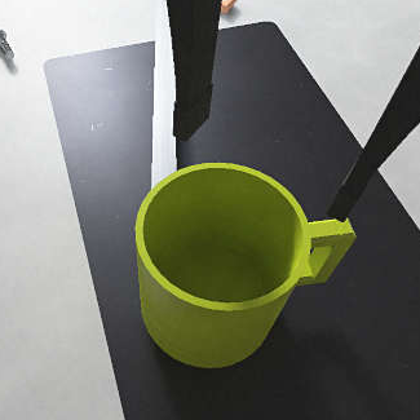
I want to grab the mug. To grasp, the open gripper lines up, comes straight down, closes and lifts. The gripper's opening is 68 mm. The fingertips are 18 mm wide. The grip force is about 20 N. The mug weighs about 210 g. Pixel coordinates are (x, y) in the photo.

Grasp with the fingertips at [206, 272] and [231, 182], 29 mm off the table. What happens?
It's held firmly, and lifts cleanly.
